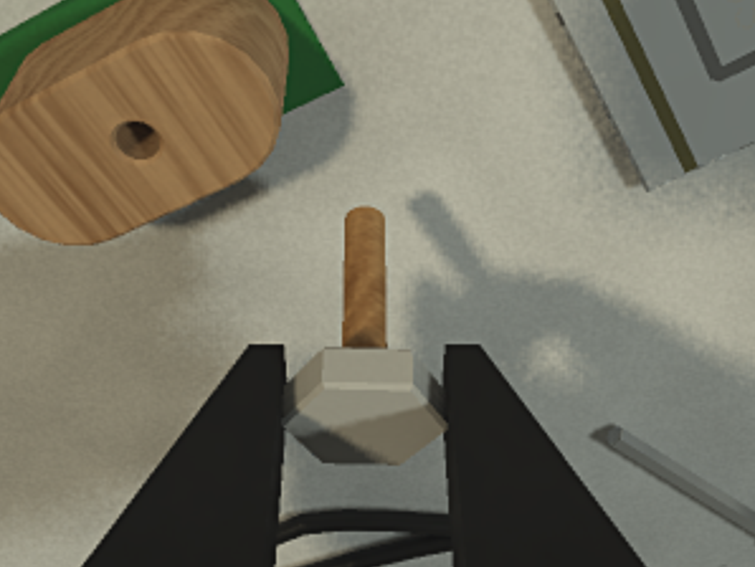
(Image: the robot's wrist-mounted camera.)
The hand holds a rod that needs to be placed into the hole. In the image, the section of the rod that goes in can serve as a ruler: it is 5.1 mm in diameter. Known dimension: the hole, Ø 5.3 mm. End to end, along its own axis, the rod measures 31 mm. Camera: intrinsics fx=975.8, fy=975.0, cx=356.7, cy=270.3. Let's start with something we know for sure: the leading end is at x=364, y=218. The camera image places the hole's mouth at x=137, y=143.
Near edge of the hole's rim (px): x=138, y=124
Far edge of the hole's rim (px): x=135, y=161
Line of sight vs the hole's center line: 34°
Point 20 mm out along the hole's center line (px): x=102, y=245
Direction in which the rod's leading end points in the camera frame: [0.01, -0.76, 0.65]
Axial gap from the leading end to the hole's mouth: 1 mm
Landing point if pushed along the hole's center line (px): x=364, y=216

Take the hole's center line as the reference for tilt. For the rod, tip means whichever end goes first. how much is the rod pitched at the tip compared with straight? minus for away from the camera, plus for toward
+10°

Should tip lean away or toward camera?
away

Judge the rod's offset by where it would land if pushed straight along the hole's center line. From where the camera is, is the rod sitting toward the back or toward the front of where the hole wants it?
back

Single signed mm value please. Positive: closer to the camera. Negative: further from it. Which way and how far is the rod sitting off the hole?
-5
